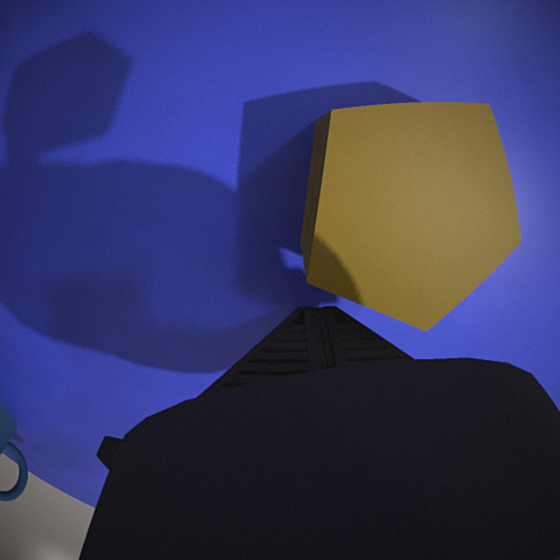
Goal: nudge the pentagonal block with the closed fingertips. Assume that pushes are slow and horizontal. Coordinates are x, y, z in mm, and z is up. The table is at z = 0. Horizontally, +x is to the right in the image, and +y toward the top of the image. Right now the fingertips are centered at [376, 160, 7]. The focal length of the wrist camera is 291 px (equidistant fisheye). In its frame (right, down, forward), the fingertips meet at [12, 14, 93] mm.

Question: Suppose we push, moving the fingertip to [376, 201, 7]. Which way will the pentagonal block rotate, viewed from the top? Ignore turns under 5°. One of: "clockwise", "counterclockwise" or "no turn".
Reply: clockwise

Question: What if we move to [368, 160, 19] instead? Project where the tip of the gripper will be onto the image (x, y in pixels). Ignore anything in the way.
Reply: [292, 347]

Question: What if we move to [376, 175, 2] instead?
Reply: [318, 274]
